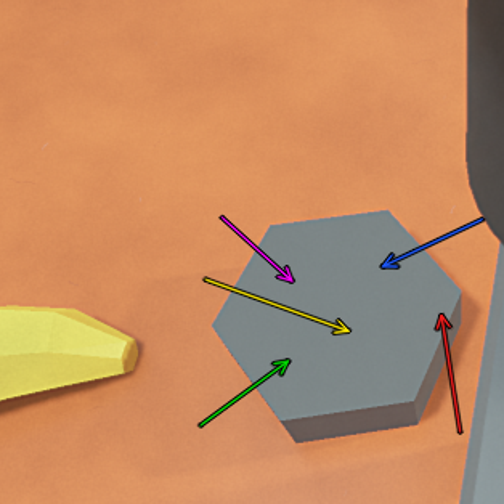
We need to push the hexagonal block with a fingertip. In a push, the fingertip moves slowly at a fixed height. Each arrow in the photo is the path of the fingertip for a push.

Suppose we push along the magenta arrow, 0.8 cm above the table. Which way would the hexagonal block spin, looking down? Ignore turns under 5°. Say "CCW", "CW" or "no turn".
no turn
